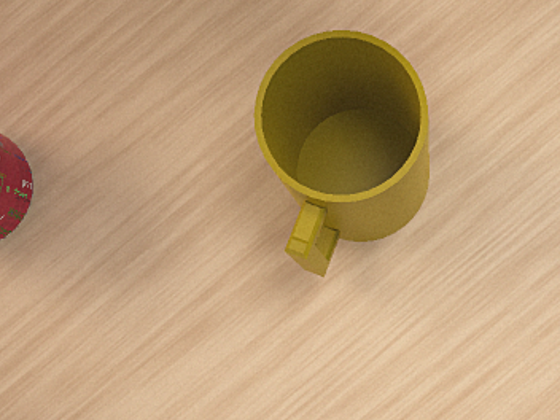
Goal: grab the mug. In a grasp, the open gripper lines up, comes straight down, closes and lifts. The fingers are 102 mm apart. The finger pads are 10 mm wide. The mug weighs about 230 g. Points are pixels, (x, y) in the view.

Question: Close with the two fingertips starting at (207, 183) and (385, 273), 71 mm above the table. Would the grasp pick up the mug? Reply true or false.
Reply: true
